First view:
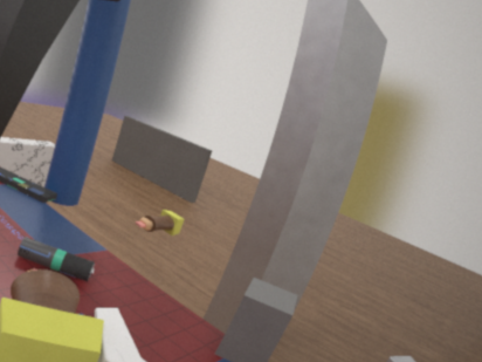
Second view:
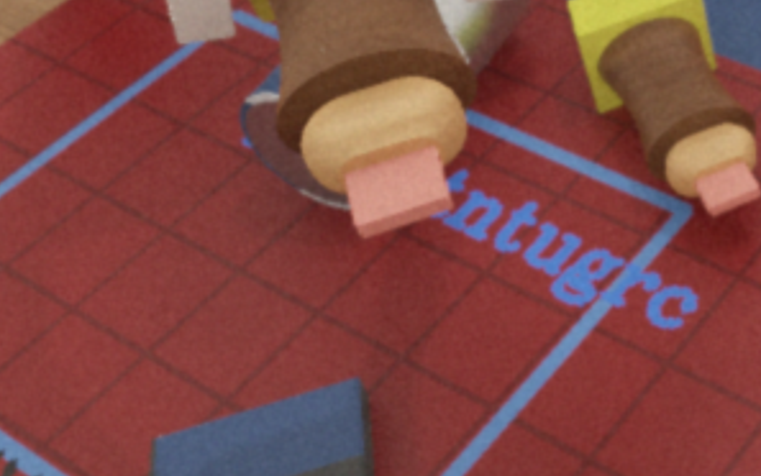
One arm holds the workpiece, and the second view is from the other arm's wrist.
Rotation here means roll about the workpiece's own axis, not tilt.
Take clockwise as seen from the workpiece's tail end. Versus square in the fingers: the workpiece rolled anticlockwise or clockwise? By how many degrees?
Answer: clockwise, 12.4 degrees

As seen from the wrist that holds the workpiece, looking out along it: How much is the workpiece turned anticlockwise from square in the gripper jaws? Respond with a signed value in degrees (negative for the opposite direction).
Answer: -12.4
